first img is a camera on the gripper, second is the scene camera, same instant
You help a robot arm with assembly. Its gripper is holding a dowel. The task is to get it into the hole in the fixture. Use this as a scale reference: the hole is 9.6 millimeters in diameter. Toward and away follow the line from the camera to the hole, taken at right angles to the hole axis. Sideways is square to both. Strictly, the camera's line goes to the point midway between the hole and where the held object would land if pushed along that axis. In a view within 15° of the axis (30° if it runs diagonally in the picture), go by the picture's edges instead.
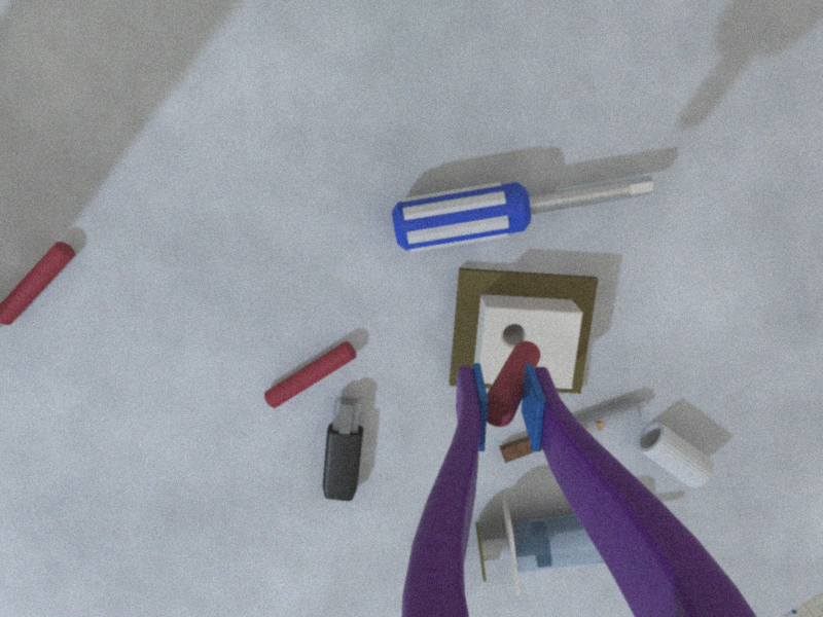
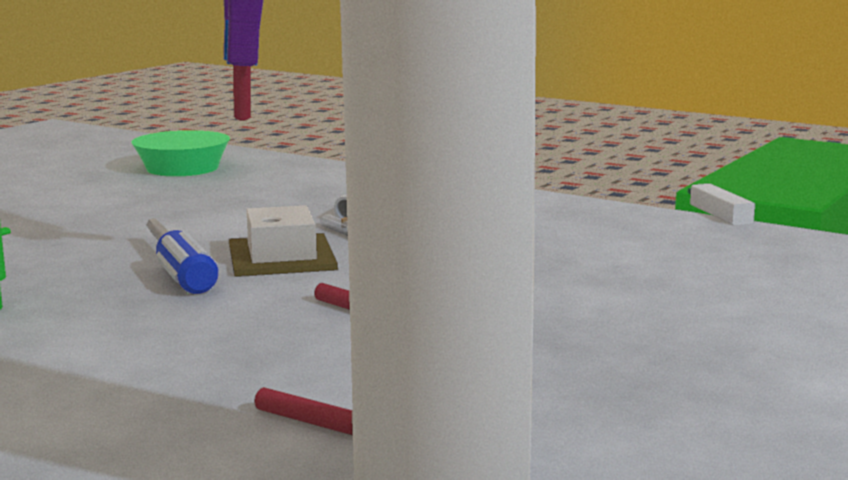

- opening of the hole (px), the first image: (514, 335)
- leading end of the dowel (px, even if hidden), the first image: (526, 353)
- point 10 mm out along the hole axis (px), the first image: (518, 343)
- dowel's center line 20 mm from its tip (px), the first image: (515, 374)
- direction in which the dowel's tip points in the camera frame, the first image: [0.33, -0.26, 0.91]
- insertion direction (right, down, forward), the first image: [0.00, -0.28, 0.96]
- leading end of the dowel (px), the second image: (242, 117)
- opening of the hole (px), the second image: (271, 219)
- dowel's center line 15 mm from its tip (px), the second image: (242, 92)
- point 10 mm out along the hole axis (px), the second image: (270, 201)
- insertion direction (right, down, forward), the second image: [0.00, 0.96, 0.28]
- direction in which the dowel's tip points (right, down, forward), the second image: [-0.08, 0.82, 0.57]
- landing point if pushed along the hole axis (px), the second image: (247, 224)
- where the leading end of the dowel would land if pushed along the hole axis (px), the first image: (503, 304)
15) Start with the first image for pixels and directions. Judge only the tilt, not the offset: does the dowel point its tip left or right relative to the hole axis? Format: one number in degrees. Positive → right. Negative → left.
+17
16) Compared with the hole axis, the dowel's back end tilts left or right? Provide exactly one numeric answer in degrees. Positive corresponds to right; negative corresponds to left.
-17
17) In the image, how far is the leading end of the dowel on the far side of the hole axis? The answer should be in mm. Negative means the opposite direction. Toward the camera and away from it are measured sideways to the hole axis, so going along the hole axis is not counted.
-14.7
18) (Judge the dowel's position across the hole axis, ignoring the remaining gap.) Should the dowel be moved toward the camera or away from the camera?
away from the camera
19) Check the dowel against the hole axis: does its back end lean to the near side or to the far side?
near side
